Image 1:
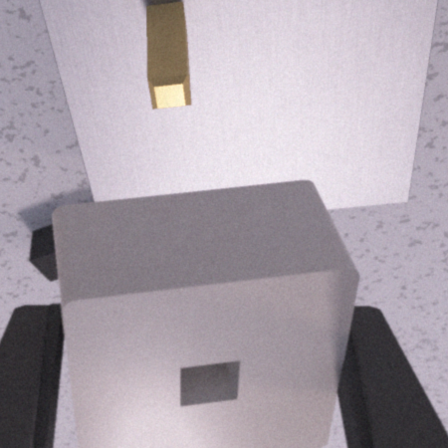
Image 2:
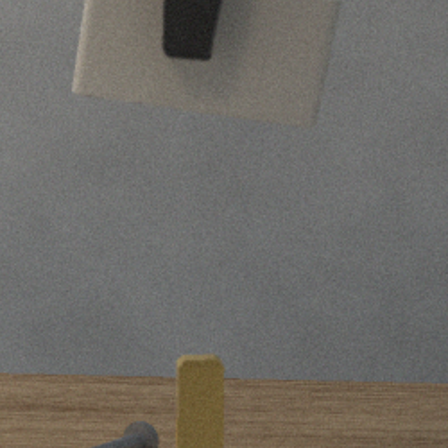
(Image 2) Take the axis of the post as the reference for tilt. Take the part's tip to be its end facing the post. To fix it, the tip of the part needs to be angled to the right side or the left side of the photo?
It needs to be angled to the right side.
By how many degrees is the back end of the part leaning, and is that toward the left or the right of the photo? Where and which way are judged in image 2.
9°, toward the right.
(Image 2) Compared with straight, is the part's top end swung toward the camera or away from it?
The top end is swung toward the camera.
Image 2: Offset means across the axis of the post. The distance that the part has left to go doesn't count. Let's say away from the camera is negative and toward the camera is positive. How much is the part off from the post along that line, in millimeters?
+1.0 mm
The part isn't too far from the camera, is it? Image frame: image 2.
No, it isn't.
